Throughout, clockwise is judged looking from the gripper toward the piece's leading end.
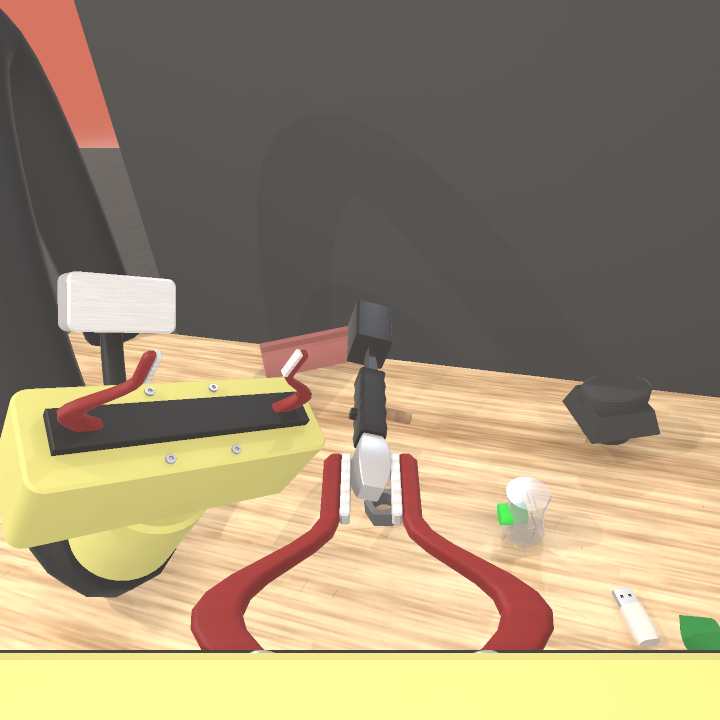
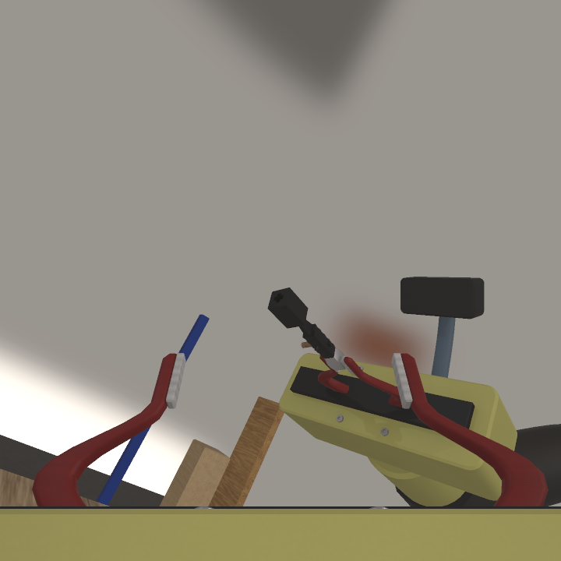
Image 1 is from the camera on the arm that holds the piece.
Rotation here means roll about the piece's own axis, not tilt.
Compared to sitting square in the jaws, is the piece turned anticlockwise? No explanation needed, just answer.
No

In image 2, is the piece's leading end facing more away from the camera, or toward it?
Toward
